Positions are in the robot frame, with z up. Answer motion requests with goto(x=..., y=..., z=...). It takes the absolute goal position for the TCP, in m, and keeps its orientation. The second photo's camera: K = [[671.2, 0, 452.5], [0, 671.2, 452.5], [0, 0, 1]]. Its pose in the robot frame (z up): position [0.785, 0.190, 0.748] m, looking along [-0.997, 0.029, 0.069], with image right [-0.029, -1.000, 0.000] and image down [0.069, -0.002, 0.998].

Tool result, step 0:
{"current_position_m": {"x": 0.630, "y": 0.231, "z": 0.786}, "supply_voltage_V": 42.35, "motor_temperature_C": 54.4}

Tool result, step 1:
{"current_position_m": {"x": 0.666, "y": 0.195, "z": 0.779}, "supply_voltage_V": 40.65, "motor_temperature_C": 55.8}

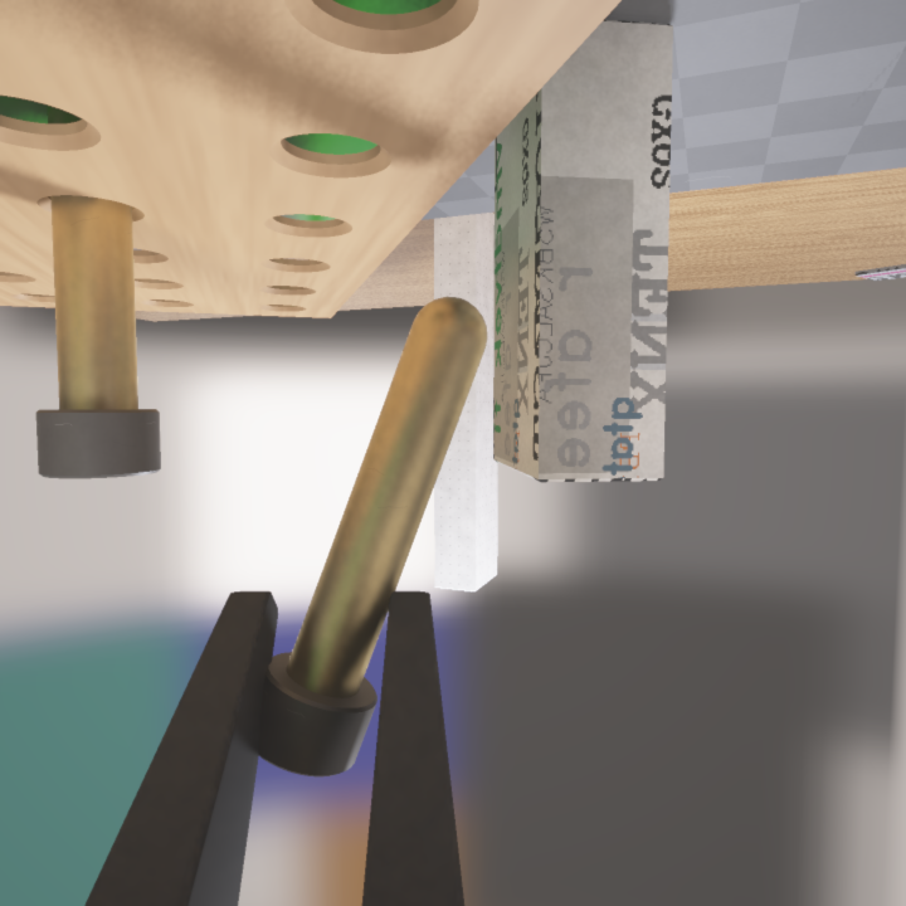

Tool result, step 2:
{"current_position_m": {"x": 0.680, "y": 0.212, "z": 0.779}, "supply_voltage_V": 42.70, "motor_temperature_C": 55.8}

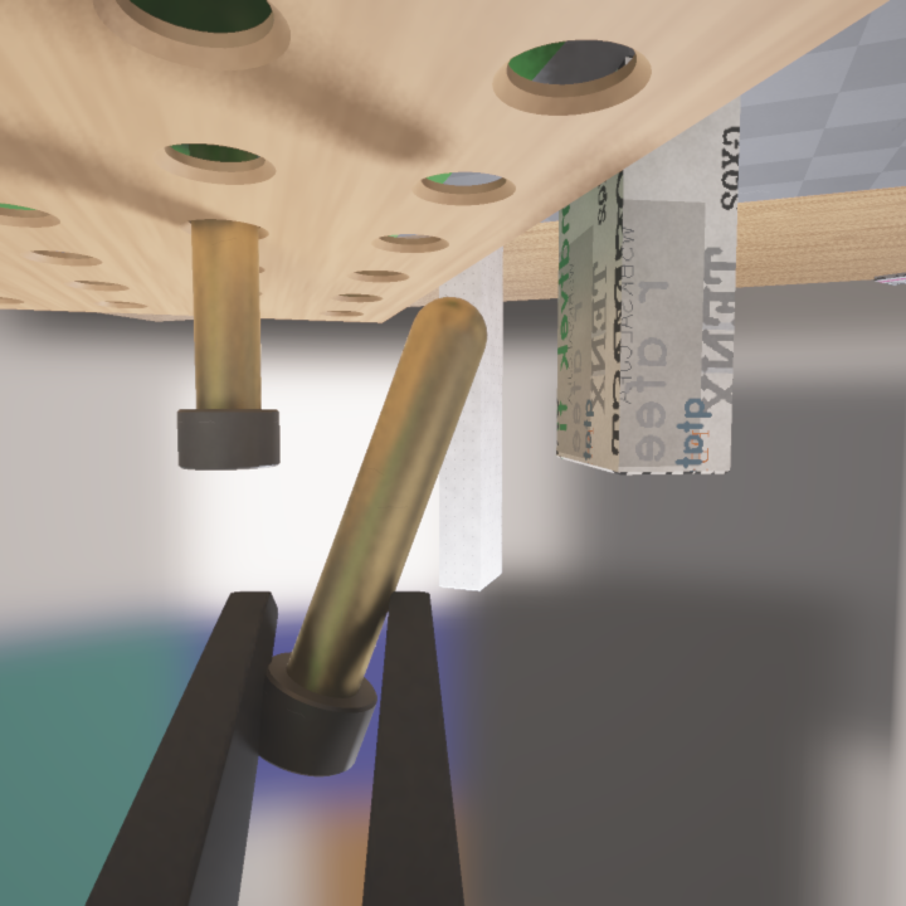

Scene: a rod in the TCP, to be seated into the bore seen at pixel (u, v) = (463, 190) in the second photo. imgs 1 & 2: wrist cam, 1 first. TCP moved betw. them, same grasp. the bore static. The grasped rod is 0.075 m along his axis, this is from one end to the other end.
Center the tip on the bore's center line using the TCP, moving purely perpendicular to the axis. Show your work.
Now at {"x": 0.680, "y": 0.212, "z": 0.779}
Move by {"x": 0.001, "y": 0.000, "z": 0.000}
x: 0.680 + 0.001 = 0.681
y: 0.212 + 0.000 = 0.212
z: 0.779 + 0.000 = 0.779
Answer: goto(x=0.681, y=0.212, z=0.779)
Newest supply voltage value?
42.70 V
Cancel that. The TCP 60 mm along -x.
goto(x=0.620, y=0.212, z=0.779)
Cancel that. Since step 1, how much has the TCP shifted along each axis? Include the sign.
{"x": 0.014, "y": 0.017, "z": 0.000}
